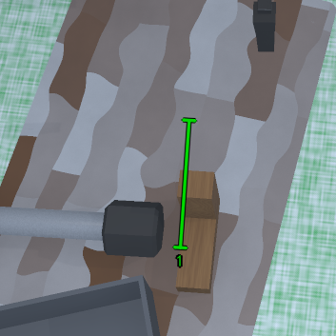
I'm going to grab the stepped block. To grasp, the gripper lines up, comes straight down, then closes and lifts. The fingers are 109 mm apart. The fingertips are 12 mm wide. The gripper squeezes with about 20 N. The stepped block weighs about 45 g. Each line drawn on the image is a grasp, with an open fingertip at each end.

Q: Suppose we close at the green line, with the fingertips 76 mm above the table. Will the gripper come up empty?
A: Yes.
